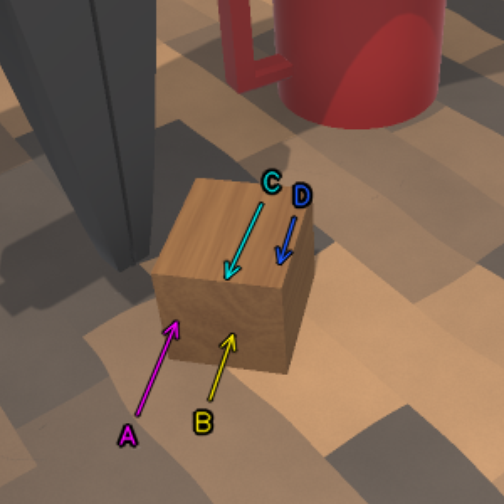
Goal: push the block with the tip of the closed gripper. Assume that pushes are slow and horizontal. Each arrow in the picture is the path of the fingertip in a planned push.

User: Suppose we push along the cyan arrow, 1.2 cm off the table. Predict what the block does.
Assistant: It slides, and turns counterclockwise by about 20° (seen from above).
